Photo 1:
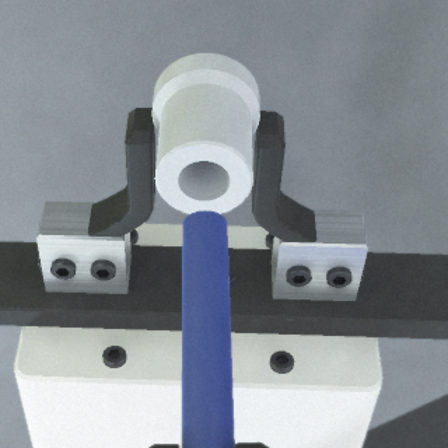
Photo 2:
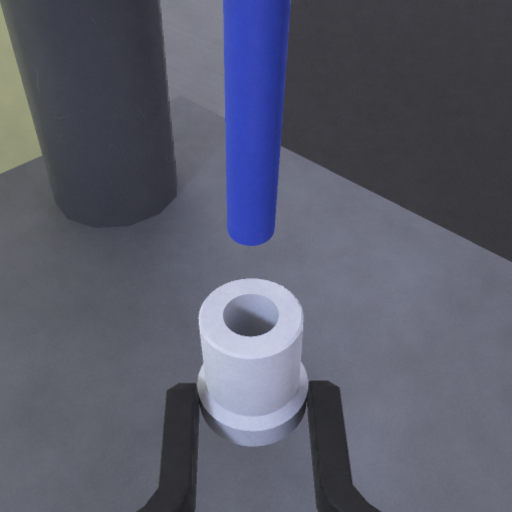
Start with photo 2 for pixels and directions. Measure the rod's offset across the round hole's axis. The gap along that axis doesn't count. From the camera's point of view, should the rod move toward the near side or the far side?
Toward the near side.

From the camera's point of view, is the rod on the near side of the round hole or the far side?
The far side.

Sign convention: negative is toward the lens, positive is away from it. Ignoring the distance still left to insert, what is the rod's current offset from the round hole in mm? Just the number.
4

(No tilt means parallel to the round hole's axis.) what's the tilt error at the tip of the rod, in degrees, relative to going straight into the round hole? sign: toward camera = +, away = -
-7°

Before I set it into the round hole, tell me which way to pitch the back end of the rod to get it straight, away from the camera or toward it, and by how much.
Away from the camera by 7°

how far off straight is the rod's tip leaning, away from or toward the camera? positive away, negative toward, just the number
+7°

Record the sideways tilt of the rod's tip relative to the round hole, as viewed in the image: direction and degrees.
Left, 2°

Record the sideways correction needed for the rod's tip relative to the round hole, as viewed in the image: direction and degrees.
Right, 2°
